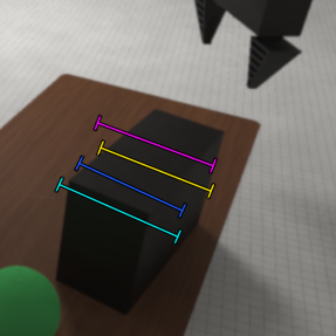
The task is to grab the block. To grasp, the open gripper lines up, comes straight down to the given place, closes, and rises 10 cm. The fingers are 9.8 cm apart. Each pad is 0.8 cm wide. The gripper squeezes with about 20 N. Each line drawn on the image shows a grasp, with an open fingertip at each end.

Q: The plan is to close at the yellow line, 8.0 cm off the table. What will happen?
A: It's held firmly, and lifts cleanly.
